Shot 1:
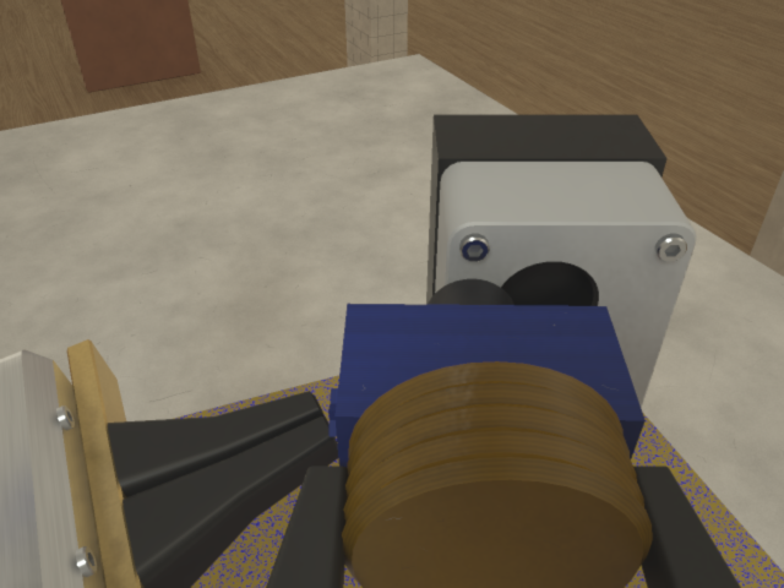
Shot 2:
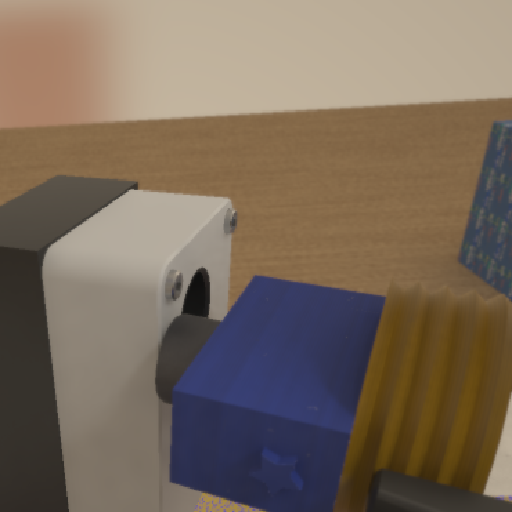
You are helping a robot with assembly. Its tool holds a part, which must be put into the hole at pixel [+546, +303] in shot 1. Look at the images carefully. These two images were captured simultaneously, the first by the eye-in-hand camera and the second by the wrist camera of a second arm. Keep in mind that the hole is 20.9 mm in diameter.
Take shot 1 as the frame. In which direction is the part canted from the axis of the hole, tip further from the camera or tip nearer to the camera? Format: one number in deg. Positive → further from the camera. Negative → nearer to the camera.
-1
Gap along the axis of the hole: 0.5 mm
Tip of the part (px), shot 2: [172, 357]
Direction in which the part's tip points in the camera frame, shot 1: [0.02, -0.65, 0.76]
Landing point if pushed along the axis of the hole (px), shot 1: [469, 310]
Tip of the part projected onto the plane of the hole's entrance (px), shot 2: [170, 357]
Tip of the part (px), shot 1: [469, 312]
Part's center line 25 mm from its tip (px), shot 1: [478, 397]
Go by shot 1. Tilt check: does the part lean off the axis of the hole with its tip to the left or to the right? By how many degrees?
1° right
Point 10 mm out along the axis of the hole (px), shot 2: [237, 322]
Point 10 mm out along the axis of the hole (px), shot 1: [554, 333]
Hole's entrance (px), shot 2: [195, 316]
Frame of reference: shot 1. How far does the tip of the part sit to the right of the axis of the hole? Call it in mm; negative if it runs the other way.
-16.7
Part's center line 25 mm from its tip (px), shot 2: [288, 384]
